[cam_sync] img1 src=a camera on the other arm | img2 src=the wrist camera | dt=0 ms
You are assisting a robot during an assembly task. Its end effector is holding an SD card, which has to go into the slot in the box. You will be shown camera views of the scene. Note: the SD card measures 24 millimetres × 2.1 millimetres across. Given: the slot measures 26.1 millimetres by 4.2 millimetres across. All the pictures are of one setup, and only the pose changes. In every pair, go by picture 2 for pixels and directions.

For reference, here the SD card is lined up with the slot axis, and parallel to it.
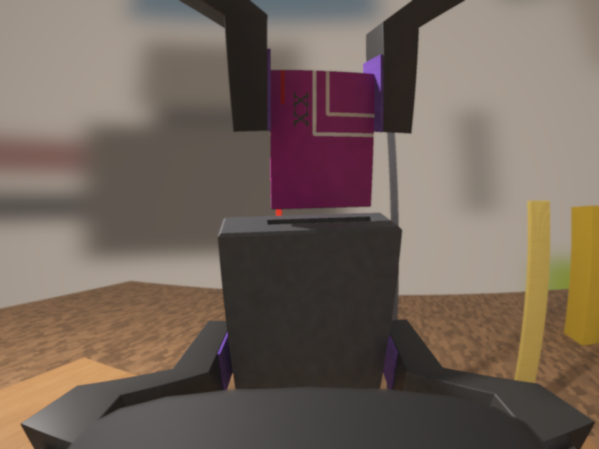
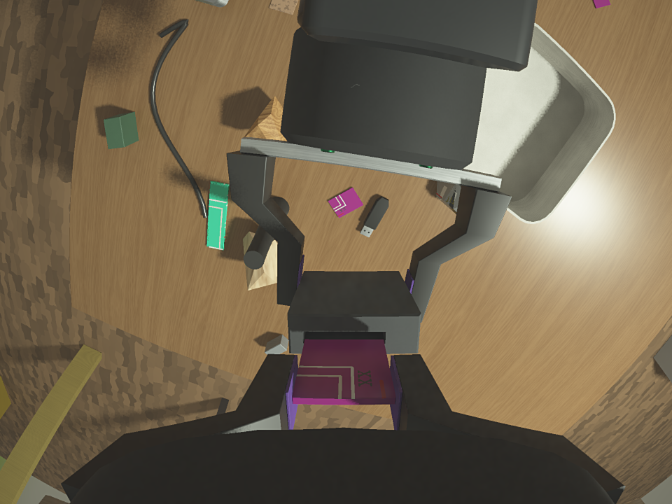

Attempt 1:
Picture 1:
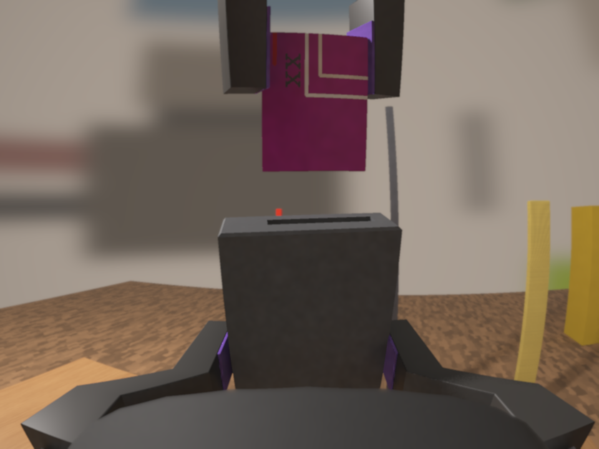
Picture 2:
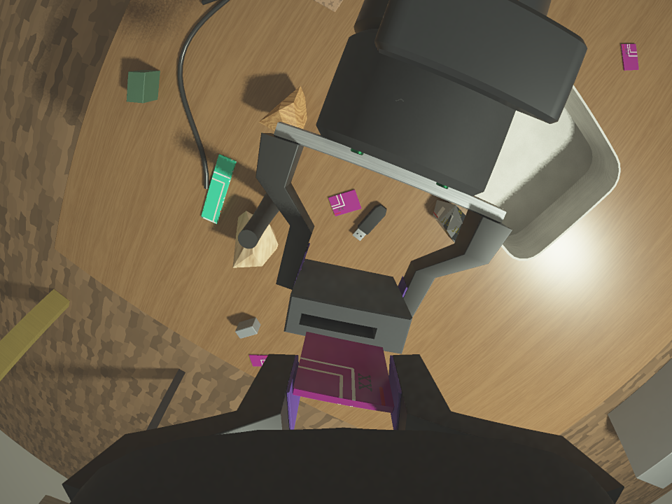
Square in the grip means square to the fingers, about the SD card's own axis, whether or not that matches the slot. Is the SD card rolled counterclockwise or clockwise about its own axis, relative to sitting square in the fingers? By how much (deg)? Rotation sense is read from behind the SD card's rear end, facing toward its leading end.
13° clockwise
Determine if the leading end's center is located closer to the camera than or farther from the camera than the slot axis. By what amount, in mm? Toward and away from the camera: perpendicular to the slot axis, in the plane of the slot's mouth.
0.1 mm farther
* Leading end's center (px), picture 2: (344,342)

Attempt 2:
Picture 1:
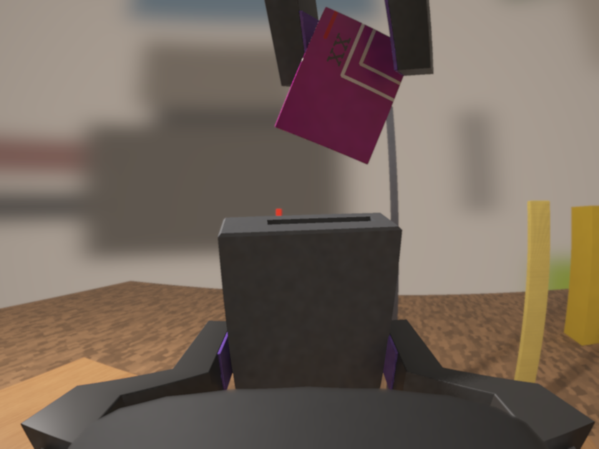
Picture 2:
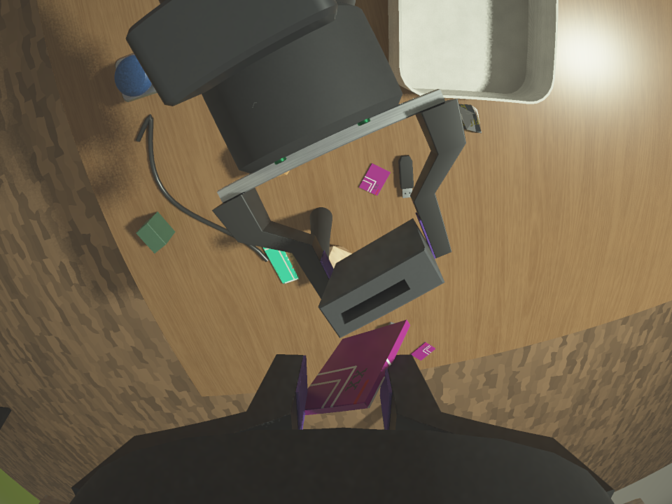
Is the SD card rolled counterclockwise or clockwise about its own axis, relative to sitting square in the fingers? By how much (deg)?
35° counterclockwise
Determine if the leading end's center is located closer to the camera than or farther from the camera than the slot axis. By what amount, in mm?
1.9 mm farther
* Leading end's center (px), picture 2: (374,332)
